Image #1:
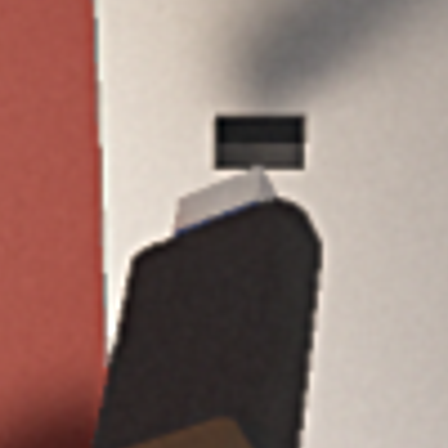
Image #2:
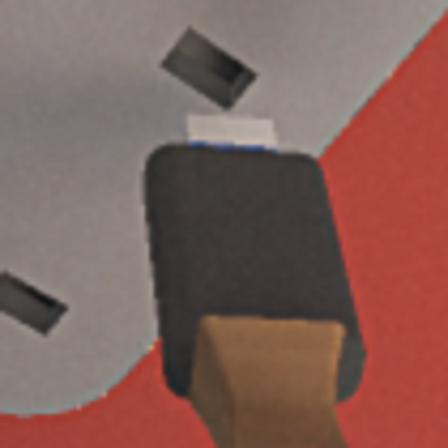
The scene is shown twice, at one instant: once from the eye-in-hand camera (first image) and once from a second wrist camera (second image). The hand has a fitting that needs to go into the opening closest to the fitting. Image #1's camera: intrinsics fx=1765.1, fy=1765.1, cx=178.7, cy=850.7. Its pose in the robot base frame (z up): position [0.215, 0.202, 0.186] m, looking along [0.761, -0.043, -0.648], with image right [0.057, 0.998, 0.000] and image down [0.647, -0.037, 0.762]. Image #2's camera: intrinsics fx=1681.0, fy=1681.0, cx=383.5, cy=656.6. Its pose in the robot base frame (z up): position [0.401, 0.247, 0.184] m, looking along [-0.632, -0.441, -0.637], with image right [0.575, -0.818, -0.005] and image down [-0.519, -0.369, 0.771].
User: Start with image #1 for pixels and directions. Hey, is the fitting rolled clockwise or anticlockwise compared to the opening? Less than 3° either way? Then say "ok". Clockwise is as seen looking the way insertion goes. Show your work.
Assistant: Across its tip, its midline runs from [194, 218] to [273, 188]
Matched to the opening, that would run from [189, 200] to [278, 206]
So it's rolled about 28° anticlockwise
So: anticlockwise

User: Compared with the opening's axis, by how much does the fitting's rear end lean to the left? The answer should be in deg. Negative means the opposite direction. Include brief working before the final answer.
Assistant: Tip at [233, 203]
30 mm back along its center line: [200, 414]
If it were straight, that would be at [240, 384]
The difference has a component of 42.5 px to the left
At about 11.39 px/mm, that's 42.5 / 11.39 = 3.7 mm
Its rear end leans asin(3.7 / 30) = 7° that way, so its tip points to the right
So: 7

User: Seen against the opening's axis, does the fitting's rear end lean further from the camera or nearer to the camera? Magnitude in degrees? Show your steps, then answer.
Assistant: If it were straight, the fitting would be seen about 30° from end-on
It's seen about 36° from end-on
Its rear end leans 36 - 30 = 6° further from the camera, so its tip points nearer to the camera
So: 6° further
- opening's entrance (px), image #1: [259, 142]
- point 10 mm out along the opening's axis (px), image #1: [262, 193]
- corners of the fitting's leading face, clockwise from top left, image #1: [181, 196], [261, 165], [286, 211], [207, 240]
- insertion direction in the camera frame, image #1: [0.00, -0.76, 0.65]
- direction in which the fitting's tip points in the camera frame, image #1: [0.12, -0.83, 0.55]
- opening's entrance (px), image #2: [209, 70]
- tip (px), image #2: [225, 139]
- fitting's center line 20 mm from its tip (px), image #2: [244, 249]
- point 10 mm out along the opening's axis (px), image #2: [202, 121]
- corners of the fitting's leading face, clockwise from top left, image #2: [187, 113], [268, 119], [262, 164], [183, 159]
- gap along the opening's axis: 11.3 mm
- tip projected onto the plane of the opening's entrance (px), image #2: [232, 82]
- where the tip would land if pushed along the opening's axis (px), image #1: [231, 145]

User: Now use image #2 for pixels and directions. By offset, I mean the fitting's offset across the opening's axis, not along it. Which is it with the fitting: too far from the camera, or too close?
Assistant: Too far from the camera, 1.0 mm.

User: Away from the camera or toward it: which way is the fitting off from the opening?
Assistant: away
